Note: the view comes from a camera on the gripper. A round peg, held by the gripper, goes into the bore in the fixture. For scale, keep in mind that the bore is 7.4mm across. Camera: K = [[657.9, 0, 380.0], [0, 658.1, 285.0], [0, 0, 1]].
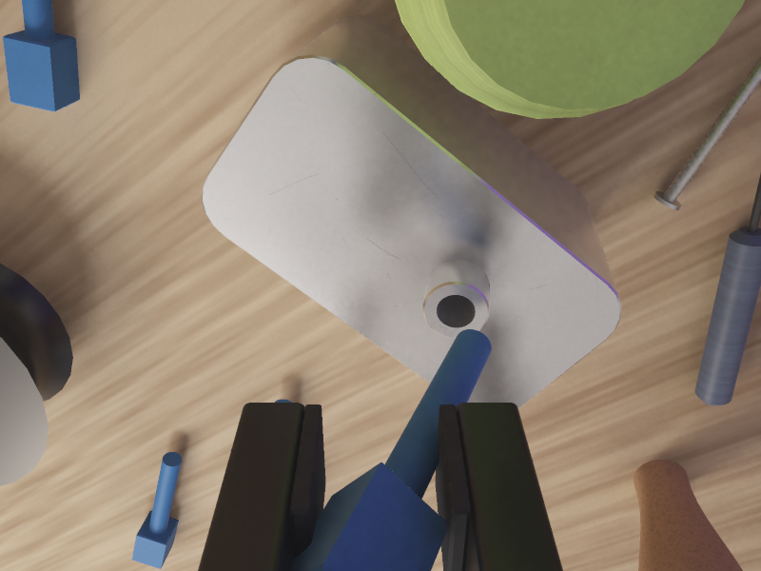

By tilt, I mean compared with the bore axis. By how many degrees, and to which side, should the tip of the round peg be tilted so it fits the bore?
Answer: 15.0° to the left
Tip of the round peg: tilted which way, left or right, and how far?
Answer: 15.0° to the right
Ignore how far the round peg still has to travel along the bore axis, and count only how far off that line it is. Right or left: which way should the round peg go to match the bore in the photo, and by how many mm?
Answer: Left, 3.5 mm
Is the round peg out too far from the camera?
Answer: Yes
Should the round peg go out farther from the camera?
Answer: No
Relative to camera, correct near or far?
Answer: Near
